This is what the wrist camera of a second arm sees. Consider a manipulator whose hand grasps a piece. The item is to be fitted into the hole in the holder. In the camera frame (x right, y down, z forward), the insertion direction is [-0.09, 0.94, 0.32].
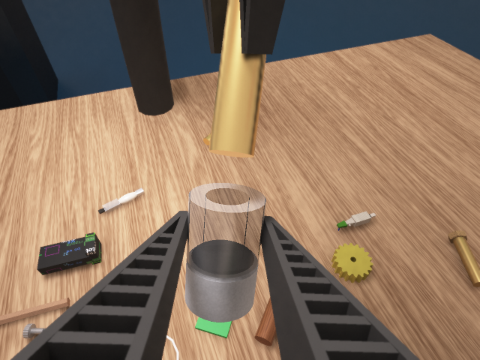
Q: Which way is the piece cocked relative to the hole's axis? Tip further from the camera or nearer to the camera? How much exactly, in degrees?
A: 20.7° nearer

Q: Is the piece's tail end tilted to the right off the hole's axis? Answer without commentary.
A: yes

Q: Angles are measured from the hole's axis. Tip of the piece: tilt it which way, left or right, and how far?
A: 2.5° to the right

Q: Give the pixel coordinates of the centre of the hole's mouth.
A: (227, 196)

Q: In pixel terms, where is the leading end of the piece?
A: (231, 154)

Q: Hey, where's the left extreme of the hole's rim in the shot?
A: (205, 194)

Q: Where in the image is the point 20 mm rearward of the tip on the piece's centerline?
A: (239, 92)

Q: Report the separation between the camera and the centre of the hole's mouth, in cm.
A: 10.5 cm

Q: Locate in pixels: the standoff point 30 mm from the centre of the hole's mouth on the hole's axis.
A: (235, 104)

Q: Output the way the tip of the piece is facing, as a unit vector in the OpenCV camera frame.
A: [-0.12, 0.99, -0.03]

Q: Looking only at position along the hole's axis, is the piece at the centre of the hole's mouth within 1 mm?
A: no

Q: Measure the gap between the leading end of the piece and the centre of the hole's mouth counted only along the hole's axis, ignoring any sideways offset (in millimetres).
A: 14

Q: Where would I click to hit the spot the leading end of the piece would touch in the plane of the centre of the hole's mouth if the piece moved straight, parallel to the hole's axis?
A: (227, 196)
